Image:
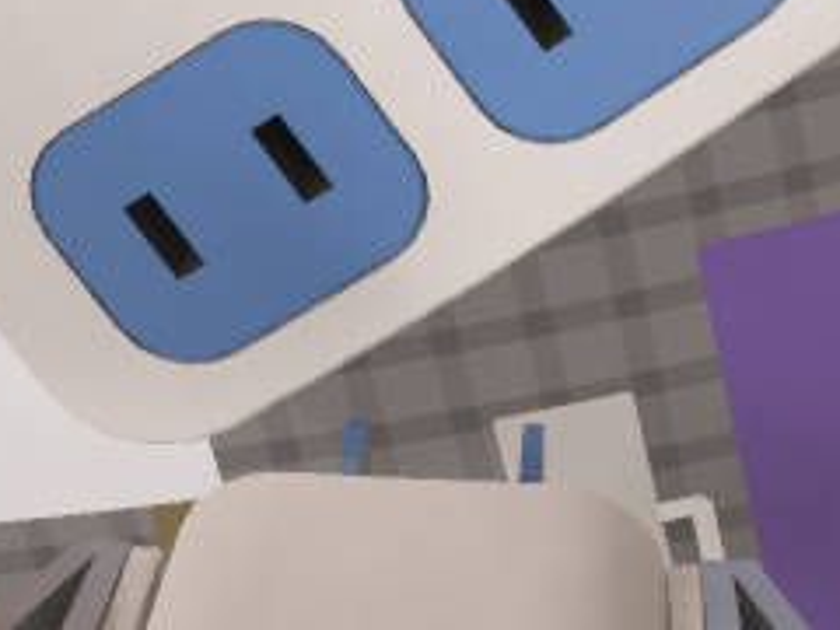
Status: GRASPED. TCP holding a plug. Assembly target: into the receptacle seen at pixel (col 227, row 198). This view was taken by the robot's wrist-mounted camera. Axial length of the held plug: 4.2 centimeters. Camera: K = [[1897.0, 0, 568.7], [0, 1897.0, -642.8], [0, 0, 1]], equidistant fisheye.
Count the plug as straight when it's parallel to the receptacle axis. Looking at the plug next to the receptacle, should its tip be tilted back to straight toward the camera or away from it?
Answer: Its tip should be tilted back away from the camera.
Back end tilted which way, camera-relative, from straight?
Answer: Away from the camera.
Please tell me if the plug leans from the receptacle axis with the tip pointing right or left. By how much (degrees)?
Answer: Right, 5°
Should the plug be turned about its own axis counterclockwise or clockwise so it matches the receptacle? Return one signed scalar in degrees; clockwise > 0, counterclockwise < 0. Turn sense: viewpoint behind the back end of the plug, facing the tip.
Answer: -34
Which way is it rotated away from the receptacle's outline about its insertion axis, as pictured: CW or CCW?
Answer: CW
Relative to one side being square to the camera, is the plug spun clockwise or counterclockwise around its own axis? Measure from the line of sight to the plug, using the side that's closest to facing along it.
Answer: Counterclockwise
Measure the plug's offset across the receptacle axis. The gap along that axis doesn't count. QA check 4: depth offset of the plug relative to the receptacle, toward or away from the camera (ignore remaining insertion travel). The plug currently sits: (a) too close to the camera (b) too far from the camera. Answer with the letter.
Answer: b
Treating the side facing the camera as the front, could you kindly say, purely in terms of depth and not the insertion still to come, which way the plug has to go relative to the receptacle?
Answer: Toward the front
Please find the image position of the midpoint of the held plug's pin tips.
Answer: [447, 451]
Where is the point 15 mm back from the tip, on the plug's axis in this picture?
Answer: [428, 577]
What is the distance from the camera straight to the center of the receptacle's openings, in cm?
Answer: 15.7 cm
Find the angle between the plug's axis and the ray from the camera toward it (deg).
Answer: 37°
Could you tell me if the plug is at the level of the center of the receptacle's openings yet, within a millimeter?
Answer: No
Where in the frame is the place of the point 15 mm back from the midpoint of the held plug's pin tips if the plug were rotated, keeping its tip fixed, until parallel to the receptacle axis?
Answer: [452, 554]
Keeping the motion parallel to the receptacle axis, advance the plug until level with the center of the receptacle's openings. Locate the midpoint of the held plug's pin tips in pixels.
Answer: [442, 354]
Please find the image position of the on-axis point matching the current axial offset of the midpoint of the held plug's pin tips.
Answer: [206, 281]
